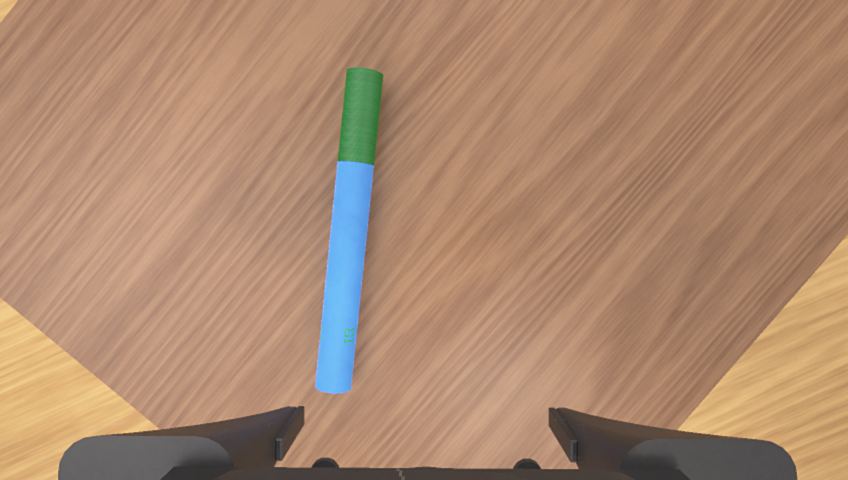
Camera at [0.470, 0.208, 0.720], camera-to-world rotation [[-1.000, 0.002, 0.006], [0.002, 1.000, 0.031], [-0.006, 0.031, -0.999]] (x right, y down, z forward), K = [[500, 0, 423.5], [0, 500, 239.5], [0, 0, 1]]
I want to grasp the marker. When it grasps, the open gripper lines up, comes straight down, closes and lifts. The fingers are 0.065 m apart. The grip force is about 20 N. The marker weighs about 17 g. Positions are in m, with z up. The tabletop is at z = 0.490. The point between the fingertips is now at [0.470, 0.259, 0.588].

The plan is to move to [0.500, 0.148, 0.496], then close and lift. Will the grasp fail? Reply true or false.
false

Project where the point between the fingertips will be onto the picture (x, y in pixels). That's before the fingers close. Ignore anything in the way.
[358, 89]

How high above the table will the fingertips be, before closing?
0.006 m
